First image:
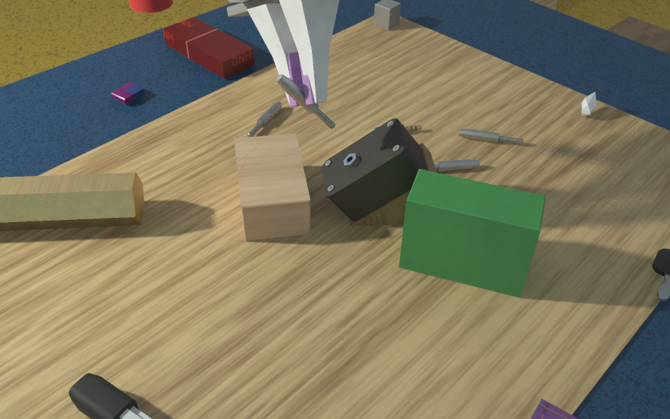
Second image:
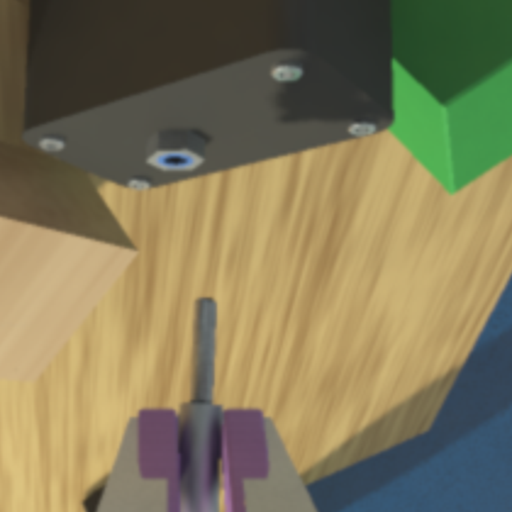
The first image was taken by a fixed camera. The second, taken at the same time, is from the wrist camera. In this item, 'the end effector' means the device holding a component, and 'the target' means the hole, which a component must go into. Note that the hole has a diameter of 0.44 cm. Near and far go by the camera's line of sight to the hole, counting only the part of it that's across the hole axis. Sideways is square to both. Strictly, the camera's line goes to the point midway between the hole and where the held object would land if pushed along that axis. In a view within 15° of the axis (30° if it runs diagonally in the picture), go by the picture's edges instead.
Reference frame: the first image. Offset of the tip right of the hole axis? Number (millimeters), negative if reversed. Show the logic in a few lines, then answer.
Tip at (333, 126), hole at (349, 159)
Gap along the axis ≈ 26.4 mm
Pushed straight in, it lands at (358, 153)
Its miss has a component of 10.2 px right
Scale that way ≈ 1.61 px/mm
Offset = 10.2 / 1.61 = 6.3 mm
Final answer: 6.3
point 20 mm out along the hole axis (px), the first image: (330, 139)
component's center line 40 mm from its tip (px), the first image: (287, 85)
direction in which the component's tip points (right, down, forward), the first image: [0.63, 0.51, 0.58]
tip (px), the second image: (205, 298)
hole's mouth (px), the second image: (175, 160)
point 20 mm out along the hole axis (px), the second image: (173, 267)
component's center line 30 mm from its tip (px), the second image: (198, 476)
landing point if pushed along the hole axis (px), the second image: (207, 152)
